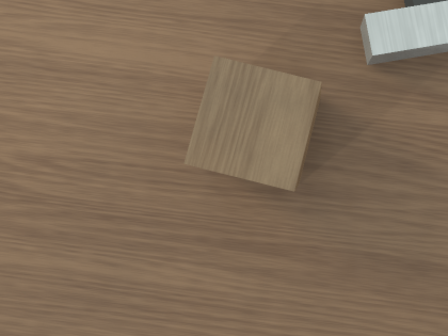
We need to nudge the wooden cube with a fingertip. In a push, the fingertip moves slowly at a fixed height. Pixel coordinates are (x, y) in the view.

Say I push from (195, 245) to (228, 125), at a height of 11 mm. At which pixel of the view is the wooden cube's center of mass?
(261, 126)

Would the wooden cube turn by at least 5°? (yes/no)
yes
